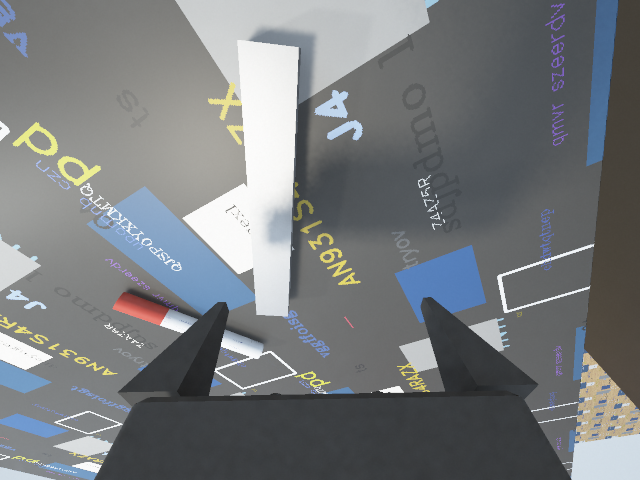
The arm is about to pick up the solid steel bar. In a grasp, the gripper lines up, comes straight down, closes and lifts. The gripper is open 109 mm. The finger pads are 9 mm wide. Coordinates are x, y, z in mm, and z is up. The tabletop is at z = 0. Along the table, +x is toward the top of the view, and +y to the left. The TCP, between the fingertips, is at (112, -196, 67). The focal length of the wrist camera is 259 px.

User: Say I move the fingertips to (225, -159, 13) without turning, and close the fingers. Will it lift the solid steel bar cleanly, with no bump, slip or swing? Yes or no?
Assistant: No

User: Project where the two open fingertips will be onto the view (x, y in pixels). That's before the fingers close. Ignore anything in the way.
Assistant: (132, 58) and (361, 51)
